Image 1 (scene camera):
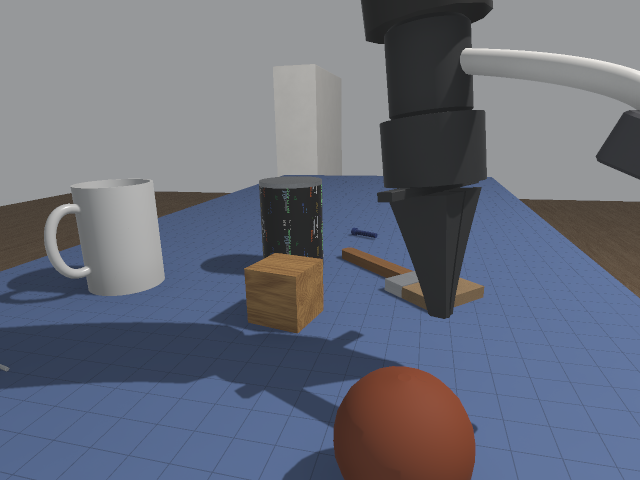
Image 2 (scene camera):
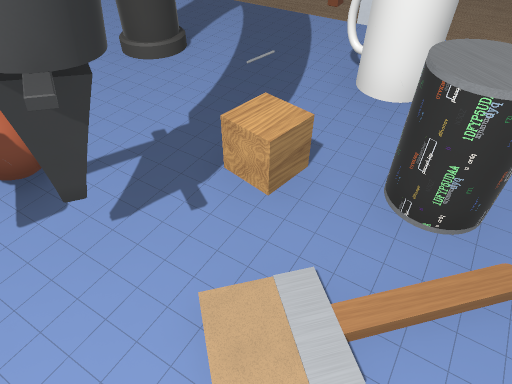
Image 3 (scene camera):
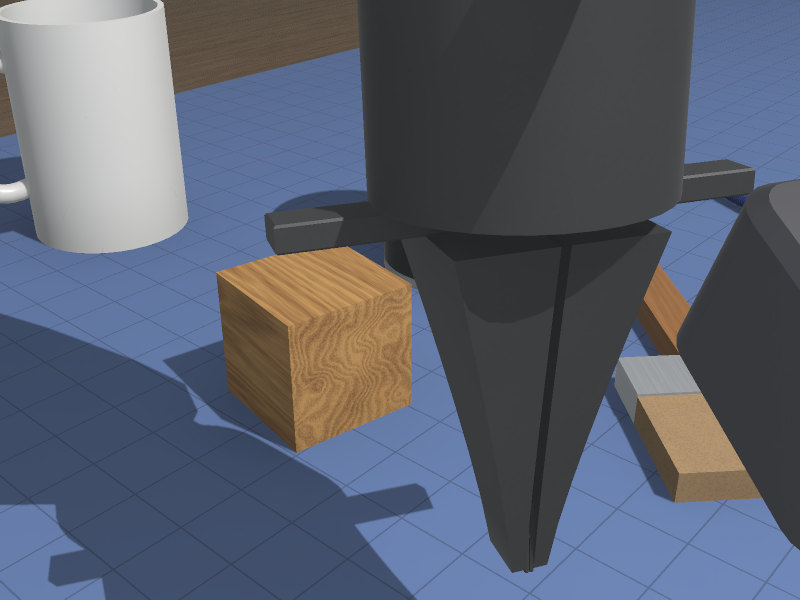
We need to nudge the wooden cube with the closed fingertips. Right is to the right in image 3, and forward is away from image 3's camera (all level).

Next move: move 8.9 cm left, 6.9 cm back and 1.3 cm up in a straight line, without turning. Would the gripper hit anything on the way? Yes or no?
Yes
